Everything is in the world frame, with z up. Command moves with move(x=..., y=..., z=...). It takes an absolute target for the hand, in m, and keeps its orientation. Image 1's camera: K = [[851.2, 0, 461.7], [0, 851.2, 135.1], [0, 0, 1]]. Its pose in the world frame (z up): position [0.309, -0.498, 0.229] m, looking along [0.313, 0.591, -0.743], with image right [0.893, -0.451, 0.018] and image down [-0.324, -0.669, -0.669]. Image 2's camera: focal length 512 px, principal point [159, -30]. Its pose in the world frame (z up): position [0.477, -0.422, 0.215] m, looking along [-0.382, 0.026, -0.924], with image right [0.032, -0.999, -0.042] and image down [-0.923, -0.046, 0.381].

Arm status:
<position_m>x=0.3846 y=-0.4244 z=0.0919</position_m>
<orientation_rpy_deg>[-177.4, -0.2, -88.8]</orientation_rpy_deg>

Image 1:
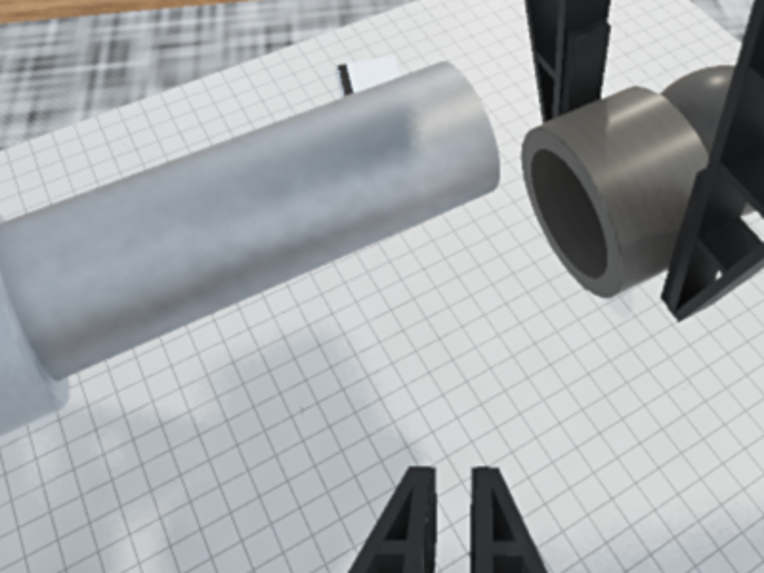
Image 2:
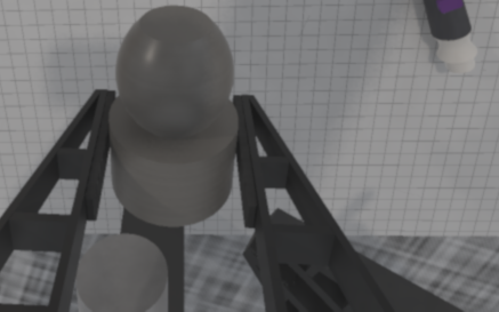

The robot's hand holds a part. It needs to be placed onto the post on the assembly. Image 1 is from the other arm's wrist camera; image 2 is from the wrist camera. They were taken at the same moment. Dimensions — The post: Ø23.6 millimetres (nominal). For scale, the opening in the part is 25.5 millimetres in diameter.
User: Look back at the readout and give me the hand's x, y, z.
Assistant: x=0.3846 y=-0.4244 z=0.0919
